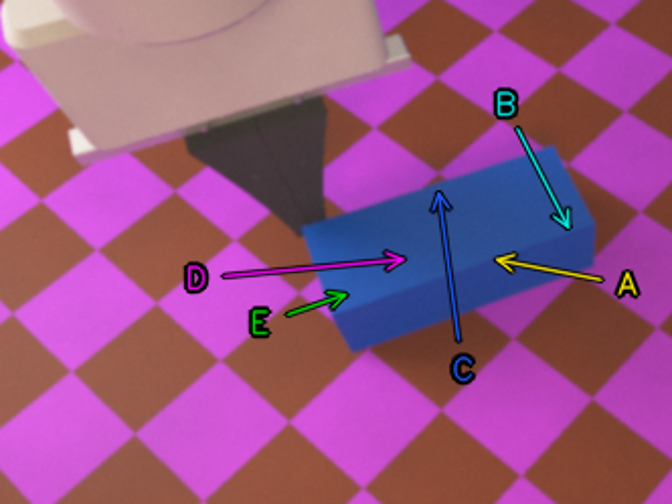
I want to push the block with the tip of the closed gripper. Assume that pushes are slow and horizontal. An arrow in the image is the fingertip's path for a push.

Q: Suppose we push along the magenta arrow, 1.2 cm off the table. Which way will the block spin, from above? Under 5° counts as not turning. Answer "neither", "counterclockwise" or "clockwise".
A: neither
